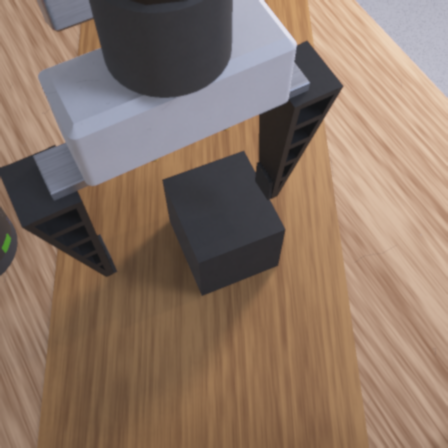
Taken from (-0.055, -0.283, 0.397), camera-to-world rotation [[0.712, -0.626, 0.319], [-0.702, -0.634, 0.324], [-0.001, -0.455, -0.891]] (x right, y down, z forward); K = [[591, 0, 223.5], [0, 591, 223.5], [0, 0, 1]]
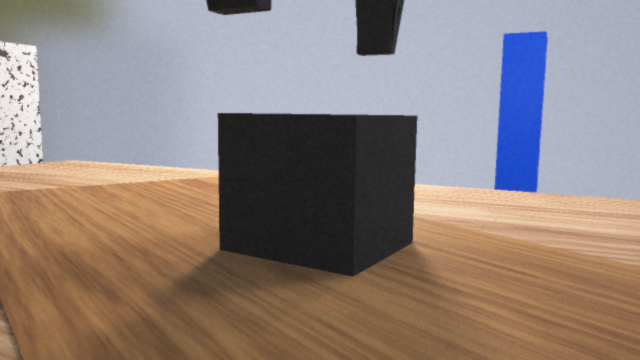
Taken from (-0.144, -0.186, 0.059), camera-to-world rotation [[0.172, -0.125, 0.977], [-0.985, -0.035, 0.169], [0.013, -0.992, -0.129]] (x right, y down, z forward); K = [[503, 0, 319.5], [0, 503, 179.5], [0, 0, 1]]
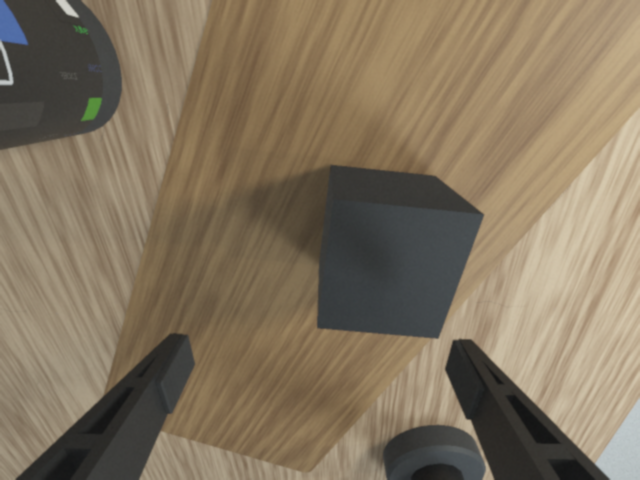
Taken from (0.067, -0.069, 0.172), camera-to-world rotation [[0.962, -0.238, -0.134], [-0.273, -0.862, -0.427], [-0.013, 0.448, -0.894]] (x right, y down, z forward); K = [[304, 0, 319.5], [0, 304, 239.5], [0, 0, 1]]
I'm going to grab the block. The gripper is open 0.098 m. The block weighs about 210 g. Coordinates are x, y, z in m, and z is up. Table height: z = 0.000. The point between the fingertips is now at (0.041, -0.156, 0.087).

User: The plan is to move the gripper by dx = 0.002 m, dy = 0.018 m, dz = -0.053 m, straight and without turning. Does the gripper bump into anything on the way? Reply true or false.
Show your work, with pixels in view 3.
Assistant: Path of the gripper's tip: (319, 351) to (315, 245)
Height above the table: 0.087 m to 0.034 m
After 0.029 m, a finger hits the block at (430, 276).
Answer: true
